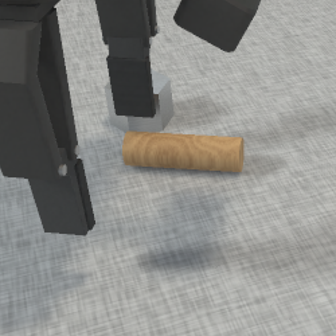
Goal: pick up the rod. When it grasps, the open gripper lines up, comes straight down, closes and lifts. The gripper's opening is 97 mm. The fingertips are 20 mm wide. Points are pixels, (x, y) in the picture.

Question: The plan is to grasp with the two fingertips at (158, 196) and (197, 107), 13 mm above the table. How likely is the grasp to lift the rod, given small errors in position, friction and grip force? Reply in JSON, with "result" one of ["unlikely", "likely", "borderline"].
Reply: {"result": "borderline"}
